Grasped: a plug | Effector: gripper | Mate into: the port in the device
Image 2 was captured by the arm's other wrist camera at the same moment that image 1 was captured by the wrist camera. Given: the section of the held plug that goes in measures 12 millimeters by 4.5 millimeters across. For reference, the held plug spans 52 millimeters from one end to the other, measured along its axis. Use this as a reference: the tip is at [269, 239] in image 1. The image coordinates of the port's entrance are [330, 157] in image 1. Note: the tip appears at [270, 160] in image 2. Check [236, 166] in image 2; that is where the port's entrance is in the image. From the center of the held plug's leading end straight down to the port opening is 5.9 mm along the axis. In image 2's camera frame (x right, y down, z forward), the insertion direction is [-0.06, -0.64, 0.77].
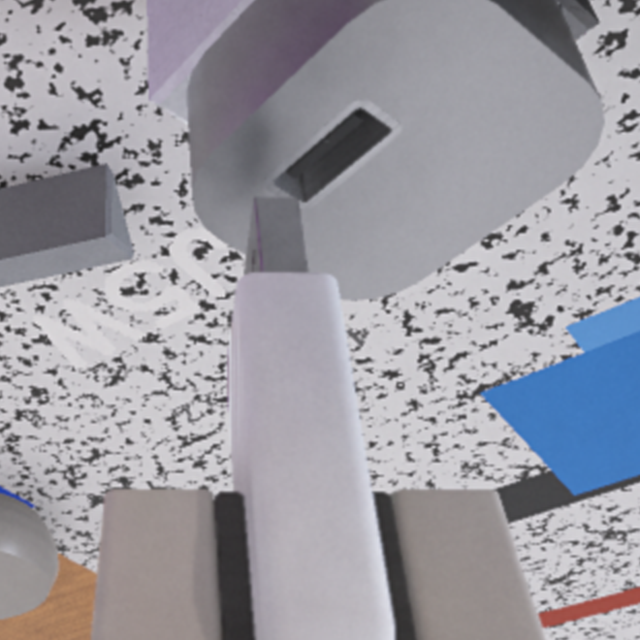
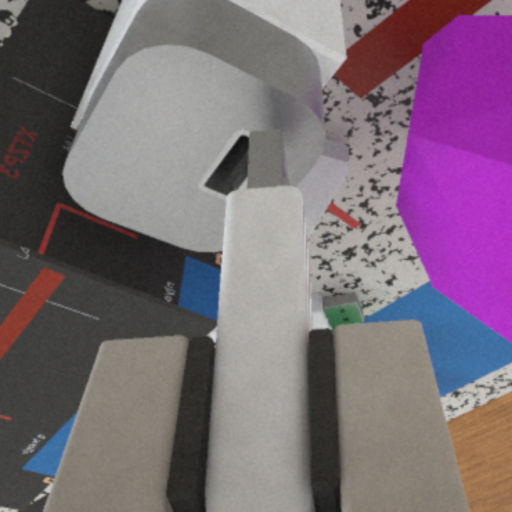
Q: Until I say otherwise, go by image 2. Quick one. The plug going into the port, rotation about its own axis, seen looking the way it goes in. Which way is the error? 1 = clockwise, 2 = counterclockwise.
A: 2

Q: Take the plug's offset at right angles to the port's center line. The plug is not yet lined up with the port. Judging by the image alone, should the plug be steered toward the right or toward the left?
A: Toward the left

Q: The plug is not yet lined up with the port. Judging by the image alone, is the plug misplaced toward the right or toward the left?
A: Toward the right

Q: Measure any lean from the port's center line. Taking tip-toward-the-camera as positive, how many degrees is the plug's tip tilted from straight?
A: 3 degrees

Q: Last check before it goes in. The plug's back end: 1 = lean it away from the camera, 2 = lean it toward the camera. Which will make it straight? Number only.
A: 2

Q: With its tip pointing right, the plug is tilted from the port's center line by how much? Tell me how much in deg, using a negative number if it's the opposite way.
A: -1

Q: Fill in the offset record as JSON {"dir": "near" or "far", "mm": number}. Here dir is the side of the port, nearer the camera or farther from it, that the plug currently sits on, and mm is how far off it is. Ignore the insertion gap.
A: {"dir": "near", "mm": 7.0}
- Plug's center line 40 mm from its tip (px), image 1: [306, 588]
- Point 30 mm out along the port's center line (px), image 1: [372, 394]
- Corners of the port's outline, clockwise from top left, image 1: [270, 182], [359, 105], [394, 130], [304, 203]
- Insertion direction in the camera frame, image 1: [0.00, -0.80, 0.60]
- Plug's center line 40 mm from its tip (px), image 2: [267, 444]
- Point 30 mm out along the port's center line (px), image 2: [219, 333]
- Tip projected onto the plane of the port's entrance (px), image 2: [271, 133]
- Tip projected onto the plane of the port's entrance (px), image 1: [264, 200]

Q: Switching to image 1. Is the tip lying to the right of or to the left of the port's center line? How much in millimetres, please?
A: Left, 7.4 mm

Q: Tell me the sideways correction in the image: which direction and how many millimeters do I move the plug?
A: Right, 7.4 mm

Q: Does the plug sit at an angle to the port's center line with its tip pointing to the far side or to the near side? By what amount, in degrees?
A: Far side, 3°
